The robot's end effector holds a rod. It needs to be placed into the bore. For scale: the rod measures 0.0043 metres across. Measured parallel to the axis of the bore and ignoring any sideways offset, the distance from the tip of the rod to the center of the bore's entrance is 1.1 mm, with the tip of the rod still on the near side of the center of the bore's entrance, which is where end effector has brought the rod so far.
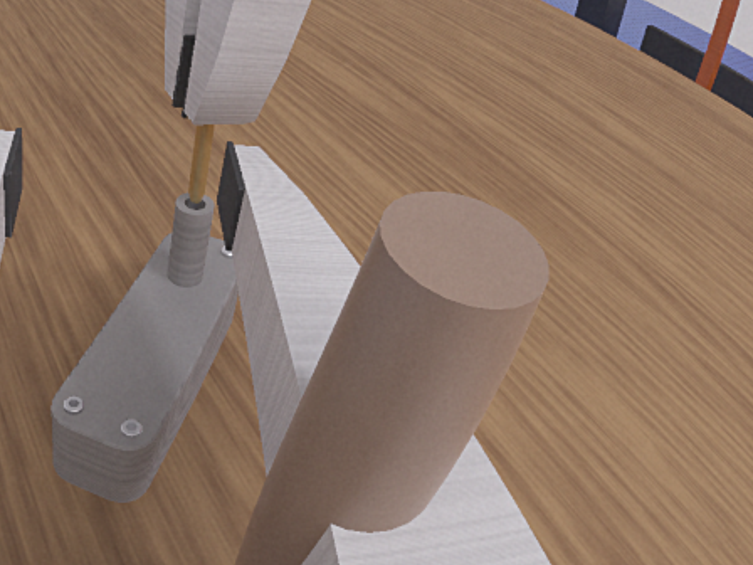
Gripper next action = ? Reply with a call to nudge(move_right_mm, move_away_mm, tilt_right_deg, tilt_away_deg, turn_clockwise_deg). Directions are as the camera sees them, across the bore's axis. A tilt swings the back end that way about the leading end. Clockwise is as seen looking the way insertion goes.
nudge(0.0, 0.0, 0, 0, 0)

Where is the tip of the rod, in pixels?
(195,199)

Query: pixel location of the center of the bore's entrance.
(195,203)

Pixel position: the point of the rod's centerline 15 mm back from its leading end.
(202,148)

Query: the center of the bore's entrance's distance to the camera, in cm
17.0 cm

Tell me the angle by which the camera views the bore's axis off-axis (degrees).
55

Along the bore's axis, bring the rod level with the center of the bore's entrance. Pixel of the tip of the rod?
(195,203)

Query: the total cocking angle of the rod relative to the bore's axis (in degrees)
0
